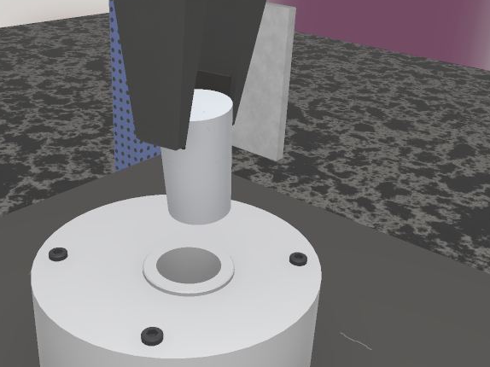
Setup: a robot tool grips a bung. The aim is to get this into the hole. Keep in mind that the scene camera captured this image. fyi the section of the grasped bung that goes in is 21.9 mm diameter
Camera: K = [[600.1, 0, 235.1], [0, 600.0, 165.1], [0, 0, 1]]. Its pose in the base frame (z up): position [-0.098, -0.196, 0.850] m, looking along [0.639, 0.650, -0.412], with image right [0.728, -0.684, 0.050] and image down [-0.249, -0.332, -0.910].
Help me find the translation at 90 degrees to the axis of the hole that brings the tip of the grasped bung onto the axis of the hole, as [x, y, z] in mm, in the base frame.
[-2.9, 1.4, 0.0]

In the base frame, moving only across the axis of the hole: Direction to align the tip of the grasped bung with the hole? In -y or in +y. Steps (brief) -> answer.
Move right ≈ -3.1 mm, along [0.76, -0.65, 0.00]
Move away from the camera ≈ -0.8 mm, along [0.65, 0.76, 0.00]
y: -3.1 × -0.65 + -0.8 × 0.76 = 1.4 mm
So: +y

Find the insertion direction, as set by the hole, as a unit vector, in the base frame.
[0.00, 0.00, -1.00]

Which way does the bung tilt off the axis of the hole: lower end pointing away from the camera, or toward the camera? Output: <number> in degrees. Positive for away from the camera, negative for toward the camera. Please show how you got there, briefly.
If it were straight, the bung would be seen about 62° from end-on
It's seen about 56° from end-on
Its tail end leans 62 - 56 = 6° toward the camera, so its lower end points away from the camera
So: +6

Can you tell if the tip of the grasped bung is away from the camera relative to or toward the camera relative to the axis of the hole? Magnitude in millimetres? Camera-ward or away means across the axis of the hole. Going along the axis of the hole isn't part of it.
away, 0.8 mm

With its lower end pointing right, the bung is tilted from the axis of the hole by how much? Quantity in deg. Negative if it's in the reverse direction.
+4

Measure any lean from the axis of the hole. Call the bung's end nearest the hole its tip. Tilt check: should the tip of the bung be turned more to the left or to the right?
left

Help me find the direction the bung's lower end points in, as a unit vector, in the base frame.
[0.11, 0.03, -0.99]

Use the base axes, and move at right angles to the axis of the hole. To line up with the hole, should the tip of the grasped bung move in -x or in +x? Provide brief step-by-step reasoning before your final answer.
Move right ≈ -3.1 mm, along [0.76, -0.65, 0.00]
Move away from the camera ≈ -0.8 mm, along [0.65, 0.76, 0.00]
x: -3.1 × 0.76 + -0.8 × 0.65 = -2.9 mm
So: -x
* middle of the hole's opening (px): [188, 264]
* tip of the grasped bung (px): [199, 206]
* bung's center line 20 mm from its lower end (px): [196, 153]
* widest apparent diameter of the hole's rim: 65 px
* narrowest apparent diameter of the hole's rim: 36 px
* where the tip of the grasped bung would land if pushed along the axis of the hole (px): [198, 263]
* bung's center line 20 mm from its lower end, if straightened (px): [201, 150]
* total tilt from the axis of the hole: 7°
